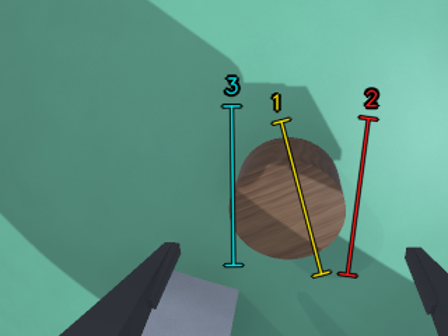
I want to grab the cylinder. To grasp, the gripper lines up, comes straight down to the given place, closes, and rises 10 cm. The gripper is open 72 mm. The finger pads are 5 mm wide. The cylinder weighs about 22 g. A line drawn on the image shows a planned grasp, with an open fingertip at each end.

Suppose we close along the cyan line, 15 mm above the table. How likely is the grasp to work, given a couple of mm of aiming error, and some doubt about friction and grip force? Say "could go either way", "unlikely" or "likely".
unlikely
